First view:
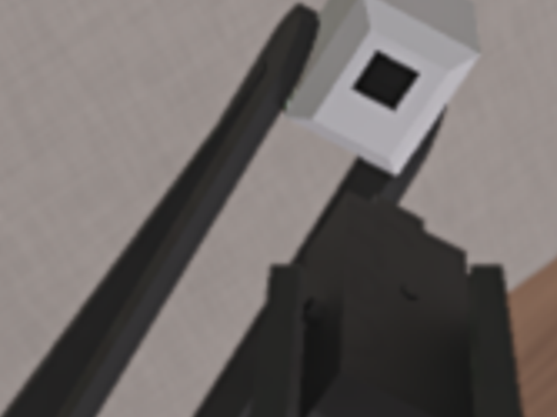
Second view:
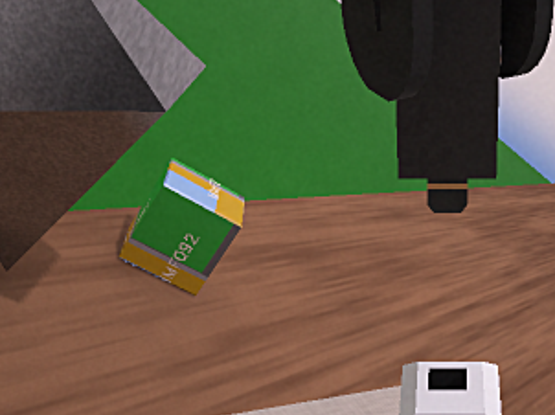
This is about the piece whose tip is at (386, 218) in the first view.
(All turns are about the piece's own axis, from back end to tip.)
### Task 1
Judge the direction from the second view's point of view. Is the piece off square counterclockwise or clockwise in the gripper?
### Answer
Clockwise

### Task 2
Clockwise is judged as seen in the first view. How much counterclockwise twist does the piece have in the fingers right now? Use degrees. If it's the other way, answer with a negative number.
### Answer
-31

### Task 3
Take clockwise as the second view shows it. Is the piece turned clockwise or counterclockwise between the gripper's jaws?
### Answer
Clockwise
